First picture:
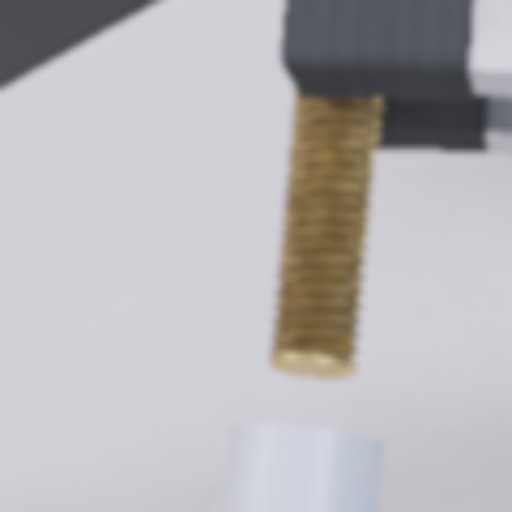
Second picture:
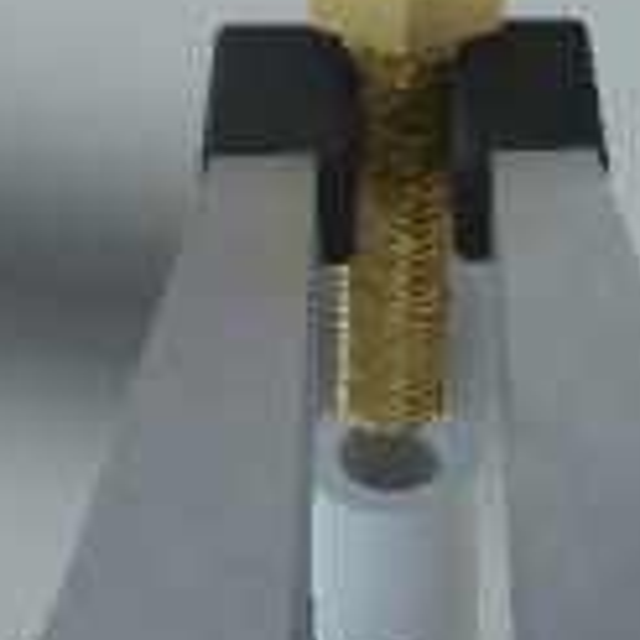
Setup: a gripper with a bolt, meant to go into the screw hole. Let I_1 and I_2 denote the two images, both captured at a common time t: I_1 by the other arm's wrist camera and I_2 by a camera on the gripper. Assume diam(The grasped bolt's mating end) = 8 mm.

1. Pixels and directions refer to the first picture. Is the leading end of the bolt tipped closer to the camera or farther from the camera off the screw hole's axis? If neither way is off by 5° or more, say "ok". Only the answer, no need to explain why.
ok

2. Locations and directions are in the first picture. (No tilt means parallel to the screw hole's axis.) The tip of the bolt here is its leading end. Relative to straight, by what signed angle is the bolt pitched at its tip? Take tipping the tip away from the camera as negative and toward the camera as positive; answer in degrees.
+2.4°

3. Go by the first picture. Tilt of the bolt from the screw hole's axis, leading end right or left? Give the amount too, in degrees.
Right, 0.4°
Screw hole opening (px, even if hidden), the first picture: (306, 436)
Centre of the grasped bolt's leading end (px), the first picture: (312, 370)
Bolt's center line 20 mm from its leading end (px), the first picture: (332, 145)
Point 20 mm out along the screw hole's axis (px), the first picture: (328, 205)
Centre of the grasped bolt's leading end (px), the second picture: (392, 401)
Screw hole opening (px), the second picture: (392, 453)
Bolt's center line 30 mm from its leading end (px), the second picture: (402, 73)
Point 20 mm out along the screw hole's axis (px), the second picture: (388, 255)
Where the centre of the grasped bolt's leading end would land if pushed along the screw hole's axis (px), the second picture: (393, 453)
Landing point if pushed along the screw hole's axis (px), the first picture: (306, 436)
